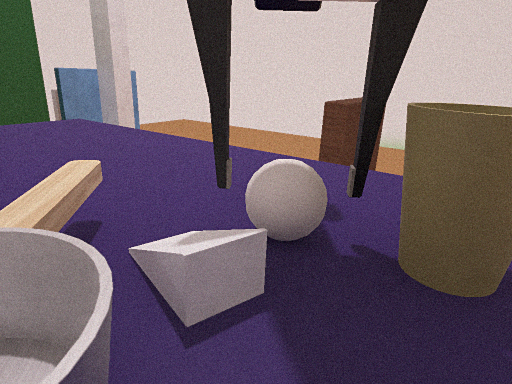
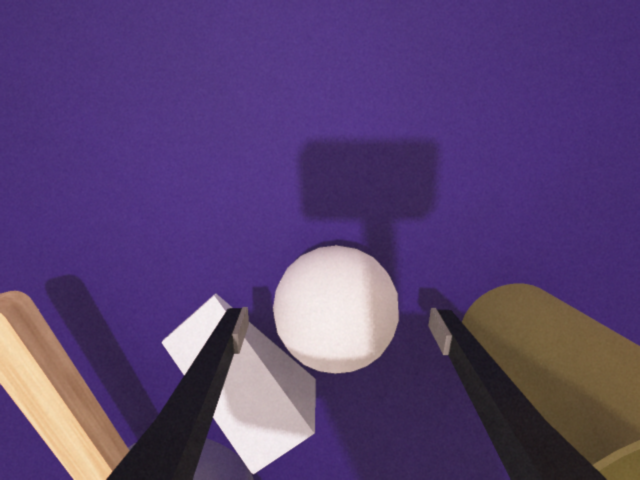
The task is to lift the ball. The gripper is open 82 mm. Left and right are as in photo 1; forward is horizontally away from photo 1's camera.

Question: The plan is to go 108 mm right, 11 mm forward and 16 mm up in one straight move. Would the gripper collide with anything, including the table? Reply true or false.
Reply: true
